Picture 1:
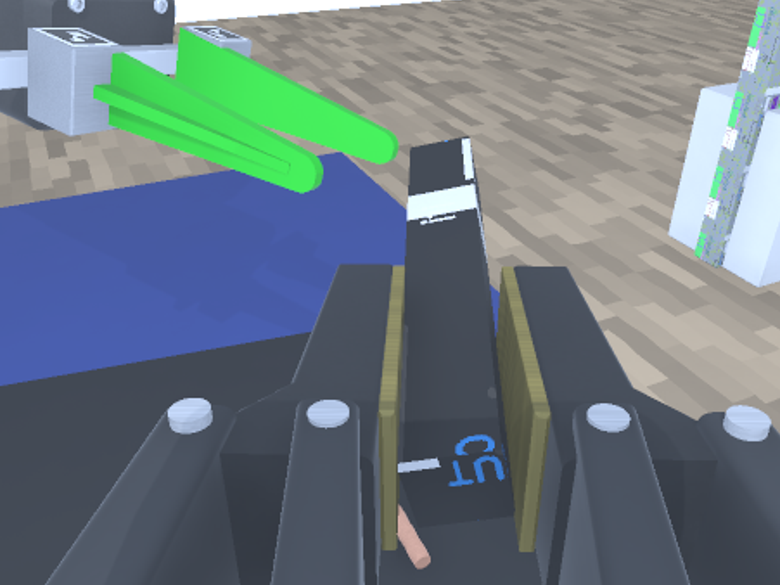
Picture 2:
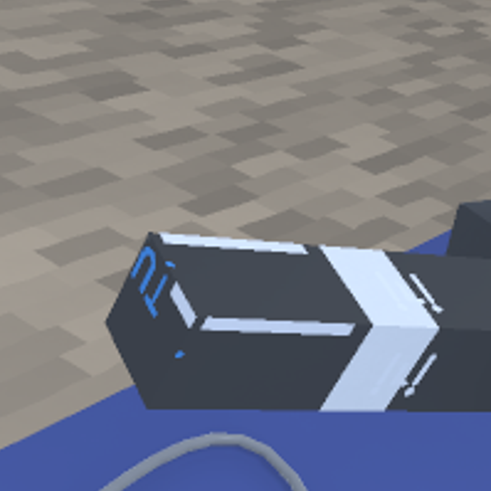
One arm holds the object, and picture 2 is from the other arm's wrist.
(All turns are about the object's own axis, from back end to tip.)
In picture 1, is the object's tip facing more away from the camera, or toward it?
Away
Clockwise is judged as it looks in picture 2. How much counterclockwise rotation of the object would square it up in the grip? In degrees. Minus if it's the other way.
13
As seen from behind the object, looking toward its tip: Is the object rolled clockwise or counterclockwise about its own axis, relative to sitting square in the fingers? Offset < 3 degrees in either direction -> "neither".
Counterclockwise
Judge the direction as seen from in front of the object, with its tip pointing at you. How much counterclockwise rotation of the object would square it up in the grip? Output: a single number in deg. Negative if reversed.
13
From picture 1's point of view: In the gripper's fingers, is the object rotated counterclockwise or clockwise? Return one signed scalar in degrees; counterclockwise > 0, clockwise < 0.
13
